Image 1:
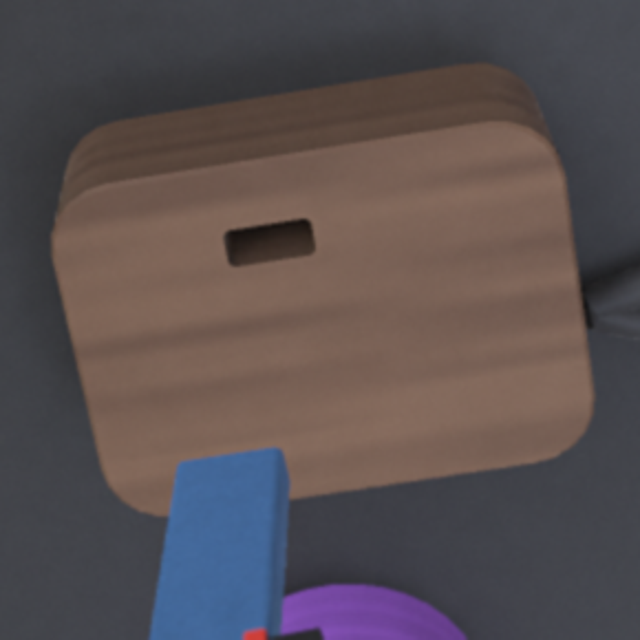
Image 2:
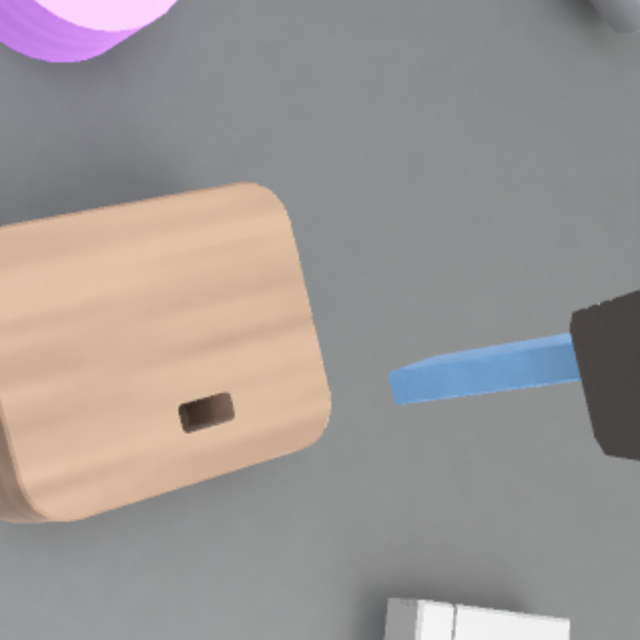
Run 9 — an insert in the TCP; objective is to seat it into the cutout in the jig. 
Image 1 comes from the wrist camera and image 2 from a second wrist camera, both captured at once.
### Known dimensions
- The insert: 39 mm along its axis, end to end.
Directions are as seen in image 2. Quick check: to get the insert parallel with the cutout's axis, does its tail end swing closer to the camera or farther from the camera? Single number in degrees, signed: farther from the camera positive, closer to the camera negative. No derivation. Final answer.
-3
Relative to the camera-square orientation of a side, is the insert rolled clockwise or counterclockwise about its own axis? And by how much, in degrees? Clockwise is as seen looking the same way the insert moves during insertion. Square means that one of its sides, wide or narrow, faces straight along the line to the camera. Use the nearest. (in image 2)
Counterclockwise, 8 deg
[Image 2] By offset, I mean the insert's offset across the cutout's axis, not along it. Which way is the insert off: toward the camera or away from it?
Away from the camera, 3.0 mm.
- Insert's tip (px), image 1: (233, 475)
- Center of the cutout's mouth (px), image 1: (269, 242)
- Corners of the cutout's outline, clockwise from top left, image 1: (221, 231), (310, 217), (317, 254), (229, 268)
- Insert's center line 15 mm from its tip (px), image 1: (218, 614)
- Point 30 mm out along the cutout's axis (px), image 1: (275, 430)
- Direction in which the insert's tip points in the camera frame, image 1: [0.07, -0.33, 0.94]
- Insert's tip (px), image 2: (417, 379)
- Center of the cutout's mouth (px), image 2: (207, 412)
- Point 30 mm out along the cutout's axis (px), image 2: (362, 390)
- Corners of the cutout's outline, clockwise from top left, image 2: (176, 405), (229, 390), (236, 419), (183, 434)
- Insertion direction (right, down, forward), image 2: [-0.53, 0.01, 0.85]
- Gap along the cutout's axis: 35.1 mm
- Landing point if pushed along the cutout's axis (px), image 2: (227, 407)
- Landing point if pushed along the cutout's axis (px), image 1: (234, 247)
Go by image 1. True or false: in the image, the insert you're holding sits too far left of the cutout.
True
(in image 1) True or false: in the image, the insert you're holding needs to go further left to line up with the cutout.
False
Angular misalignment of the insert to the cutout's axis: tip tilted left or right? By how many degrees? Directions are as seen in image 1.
Right, 3 deg
